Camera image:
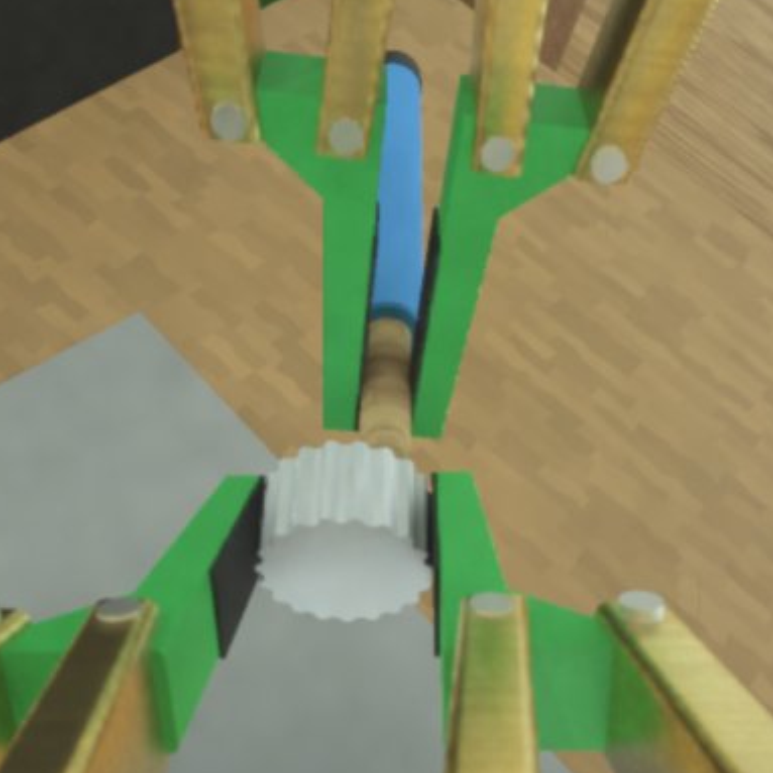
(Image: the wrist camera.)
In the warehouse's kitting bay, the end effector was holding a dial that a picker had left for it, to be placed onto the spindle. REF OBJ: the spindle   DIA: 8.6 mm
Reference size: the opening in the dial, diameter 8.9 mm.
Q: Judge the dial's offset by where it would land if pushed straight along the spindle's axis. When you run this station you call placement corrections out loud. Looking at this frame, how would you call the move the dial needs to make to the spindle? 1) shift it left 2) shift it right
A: 2
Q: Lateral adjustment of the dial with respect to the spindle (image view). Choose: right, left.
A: Right
